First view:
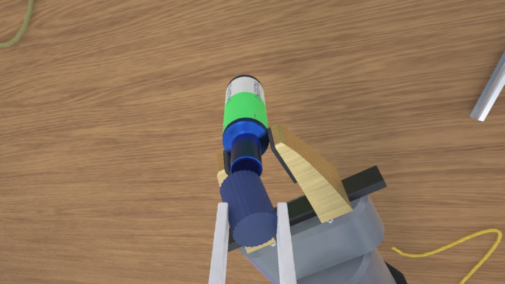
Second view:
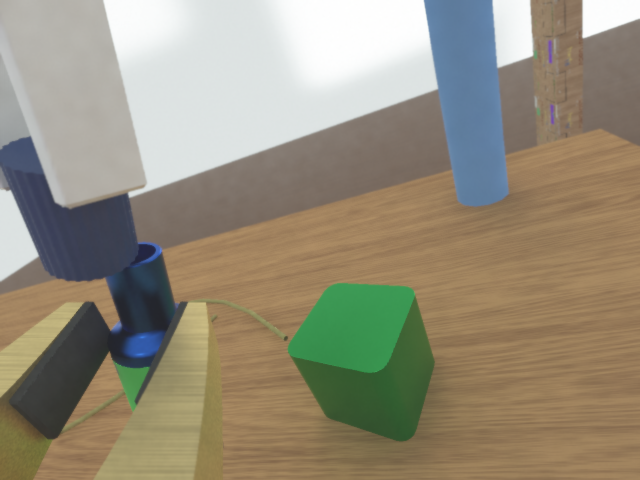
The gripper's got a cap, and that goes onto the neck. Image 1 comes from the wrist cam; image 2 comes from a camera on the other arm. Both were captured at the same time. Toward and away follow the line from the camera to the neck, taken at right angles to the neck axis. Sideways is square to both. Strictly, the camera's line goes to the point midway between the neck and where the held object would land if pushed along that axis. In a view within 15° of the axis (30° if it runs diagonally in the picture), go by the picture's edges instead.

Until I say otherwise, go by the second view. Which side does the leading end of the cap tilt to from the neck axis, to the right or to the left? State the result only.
Left

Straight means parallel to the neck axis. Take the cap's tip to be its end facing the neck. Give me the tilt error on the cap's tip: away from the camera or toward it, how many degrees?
Away from the camera, 14°

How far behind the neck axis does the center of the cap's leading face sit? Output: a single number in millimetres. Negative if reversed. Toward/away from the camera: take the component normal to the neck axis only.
-1

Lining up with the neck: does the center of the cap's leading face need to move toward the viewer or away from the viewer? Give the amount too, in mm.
Away, 1 mm
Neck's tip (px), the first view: [246, 170]
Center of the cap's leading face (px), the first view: [240, 187]
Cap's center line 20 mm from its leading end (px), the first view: [253, 220]
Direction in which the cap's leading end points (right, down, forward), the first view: [-0.26, -0.55, 0.80]
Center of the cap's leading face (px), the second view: [93, 253]
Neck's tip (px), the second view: [131, 254]
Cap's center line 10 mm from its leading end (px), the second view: [82, 217]
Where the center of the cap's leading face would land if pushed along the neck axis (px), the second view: [97, 264]
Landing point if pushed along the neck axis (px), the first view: [240, 183]

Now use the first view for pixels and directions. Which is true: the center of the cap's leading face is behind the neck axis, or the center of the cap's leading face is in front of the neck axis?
Behind

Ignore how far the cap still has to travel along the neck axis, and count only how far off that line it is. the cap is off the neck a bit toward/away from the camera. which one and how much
away, 7 mm

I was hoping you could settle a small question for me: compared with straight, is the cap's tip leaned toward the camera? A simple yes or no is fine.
Yes
